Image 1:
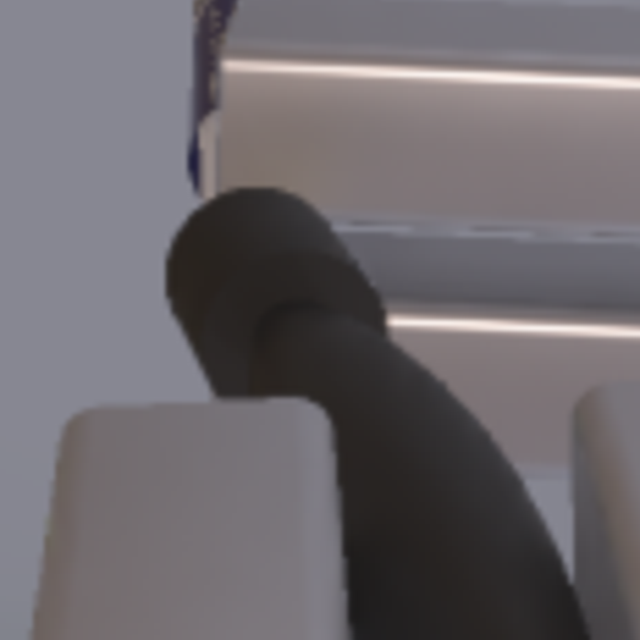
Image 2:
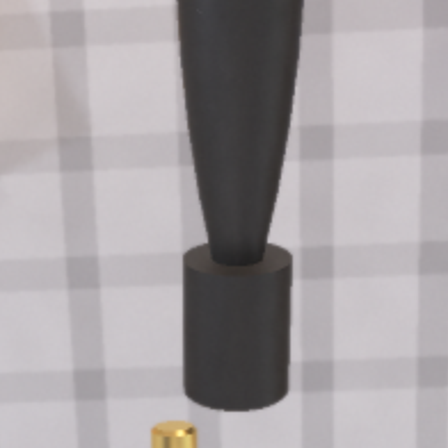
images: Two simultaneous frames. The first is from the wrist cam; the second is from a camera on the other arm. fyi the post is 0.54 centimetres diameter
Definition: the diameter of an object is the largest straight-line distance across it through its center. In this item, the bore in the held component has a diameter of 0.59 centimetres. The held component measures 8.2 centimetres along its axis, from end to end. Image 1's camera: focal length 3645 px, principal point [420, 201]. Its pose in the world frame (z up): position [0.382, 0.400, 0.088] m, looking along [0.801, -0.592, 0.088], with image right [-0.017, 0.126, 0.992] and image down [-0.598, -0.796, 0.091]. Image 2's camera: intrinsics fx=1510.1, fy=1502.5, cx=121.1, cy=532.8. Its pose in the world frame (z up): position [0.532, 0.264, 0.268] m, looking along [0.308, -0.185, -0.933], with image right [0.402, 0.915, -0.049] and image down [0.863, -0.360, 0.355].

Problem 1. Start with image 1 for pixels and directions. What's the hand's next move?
Tilt the held component's rear end 10° to the left, pivoting on its leading end. Shift the held component 7.3 mm further from the camera. Then guide it straight on.
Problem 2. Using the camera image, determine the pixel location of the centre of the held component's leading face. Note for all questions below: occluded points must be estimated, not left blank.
[252, 272]
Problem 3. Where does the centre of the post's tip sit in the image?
[256, 358]
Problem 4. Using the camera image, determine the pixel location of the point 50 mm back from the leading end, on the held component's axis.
[408, 526]
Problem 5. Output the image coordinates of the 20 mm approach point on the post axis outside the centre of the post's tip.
[258, 455]
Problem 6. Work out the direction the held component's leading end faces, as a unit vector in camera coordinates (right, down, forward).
[-0.21, -0.26, 0.94]
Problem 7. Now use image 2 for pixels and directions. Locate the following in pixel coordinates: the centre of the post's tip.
[173, 425]
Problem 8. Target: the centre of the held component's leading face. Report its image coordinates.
[236, 390]
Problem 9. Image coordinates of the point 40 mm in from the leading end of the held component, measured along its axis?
[239, 33]
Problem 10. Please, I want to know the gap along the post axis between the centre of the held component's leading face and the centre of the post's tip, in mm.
3.7 mm
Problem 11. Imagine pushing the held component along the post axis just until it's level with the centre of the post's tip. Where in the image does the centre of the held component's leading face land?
[236, 421]
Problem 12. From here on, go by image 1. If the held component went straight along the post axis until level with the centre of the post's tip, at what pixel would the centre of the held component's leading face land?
[252, 256]
